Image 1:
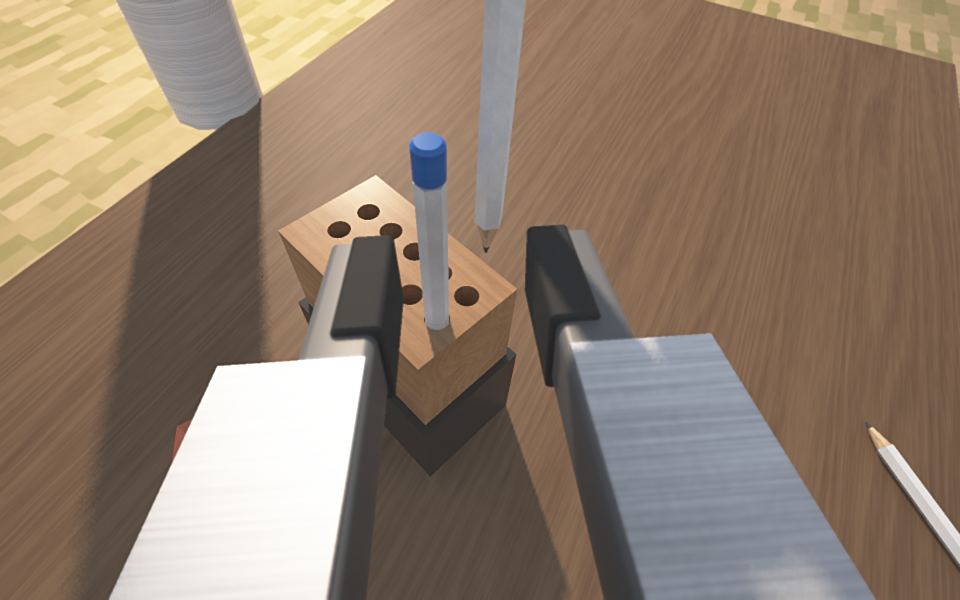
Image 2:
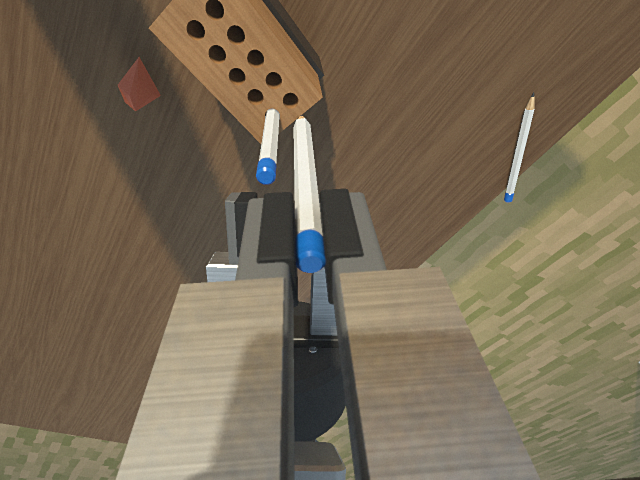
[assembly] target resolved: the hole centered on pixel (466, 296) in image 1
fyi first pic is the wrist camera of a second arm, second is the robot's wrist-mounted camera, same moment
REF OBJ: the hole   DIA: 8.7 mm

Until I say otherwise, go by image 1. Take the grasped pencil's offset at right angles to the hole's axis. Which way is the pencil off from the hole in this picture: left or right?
right
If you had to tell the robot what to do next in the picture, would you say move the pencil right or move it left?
I'd say move it left.
